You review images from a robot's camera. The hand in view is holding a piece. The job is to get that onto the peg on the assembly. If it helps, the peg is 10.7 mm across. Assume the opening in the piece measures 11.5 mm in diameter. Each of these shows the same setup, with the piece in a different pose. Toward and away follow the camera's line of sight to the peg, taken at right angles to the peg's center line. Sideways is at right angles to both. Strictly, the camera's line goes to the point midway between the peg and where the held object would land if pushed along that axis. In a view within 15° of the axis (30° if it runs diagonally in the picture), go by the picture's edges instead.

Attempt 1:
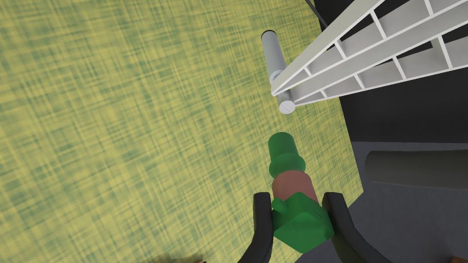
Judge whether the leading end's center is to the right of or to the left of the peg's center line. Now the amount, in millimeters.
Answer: 8 mm left
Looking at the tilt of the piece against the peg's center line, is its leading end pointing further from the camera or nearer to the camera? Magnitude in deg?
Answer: 6.5° further
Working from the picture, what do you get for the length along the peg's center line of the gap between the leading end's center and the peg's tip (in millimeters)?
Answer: 31

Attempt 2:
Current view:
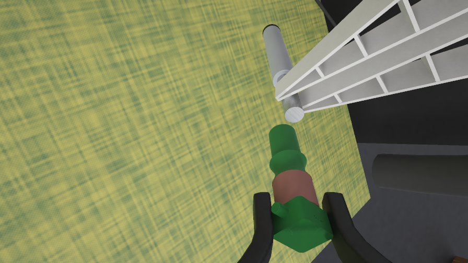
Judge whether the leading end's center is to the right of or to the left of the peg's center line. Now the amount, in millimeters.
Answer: 9 mm left
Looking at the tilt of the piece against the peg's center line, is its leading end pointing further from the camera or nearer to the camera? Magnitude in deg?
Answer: 0.0°
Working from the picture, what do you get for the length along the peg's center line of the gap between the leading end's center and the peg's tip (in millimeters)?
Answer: 2

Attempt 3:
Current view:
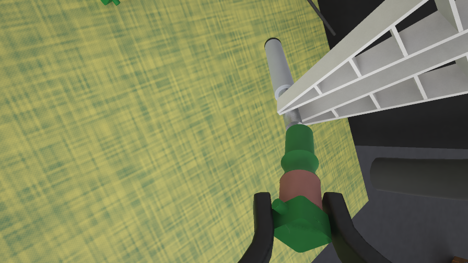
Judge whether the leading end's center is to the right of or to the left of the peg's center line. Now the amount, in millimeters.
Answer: 2 mm right
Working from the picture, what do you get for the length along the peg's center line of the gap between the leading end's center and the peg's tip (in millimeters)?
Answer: 9

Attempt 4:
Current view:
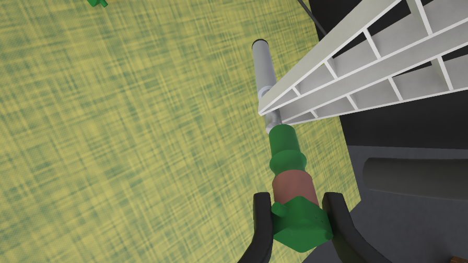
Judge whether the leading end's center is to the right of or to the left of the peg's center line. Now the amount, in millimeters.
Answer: 4 mm right
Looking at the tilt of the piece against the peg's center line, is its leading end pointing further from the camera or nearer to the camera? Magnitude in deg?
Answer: 0.0°
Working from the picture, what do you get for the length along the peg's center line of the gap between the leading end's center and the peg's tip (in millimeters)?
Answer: 10

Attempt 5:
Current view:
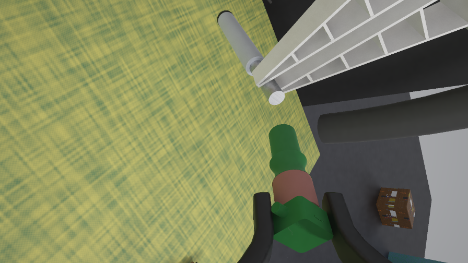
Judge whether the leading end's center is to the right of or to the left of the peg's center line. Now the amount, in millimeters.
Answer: 9 mm left
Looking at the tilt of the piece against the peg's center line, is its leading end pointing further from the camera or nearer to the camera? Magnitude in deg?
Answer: 12.0° further
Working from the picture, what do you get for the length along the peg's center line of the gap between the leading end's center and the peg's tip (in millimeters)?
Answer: 24

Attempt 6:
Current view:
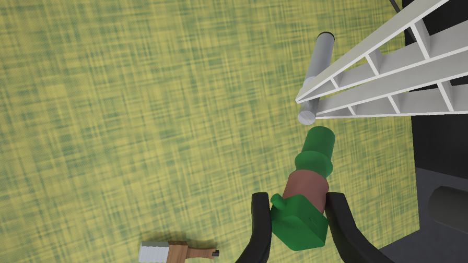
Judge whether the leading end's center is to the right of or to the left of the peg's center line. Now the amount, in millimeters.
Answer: 10 mm right
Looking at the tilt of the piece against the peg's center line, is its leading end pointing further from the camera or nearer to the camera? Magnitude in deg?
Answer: 0.2° nearer
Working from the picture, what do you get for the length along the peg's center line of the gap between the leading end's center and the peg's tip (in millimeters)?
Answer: 16

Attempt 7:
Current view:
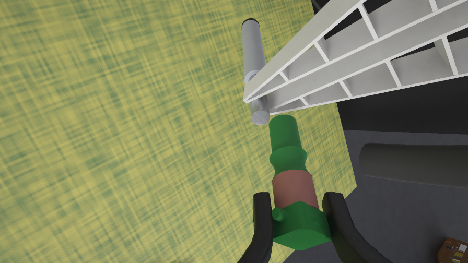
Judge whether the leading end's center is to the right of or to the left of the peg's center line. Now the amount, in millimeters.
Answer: 12 mm right
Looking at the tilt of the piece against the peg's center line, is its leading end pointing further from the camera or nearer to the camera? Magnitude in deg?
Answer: 6.2° nearer
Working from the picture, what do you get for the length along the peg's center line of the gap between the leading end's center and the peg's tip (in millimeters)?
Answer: 3
